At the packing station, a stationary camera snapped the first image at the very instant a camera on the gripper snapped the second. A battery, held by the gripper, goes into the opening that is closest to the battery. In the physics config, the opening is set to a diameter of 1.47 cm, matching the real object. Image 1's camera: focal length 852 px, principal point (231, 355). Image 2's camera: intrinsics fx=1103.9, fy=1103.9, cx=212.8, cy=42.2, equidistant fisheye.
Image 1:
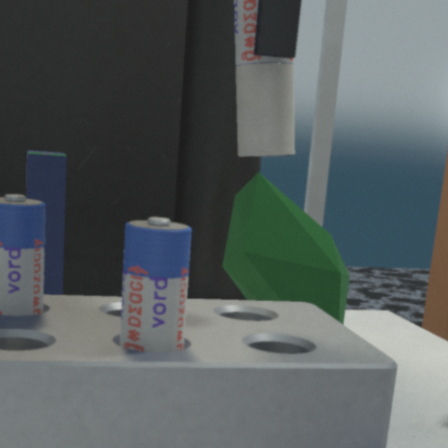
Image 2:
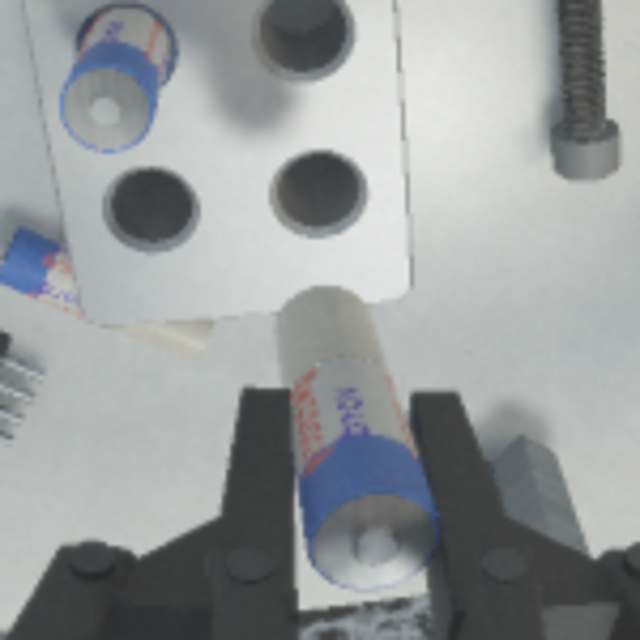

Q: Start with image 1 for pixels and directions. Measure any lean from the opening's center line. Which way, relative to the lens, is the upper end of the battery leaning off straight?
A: Away from the lens

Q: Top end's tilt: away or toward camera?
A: away

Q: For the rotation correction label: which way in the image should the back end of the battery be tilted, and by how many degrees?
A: Right, 6°

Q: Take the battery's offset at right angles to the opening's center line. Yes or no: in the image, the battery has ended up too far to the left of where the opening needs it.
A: No
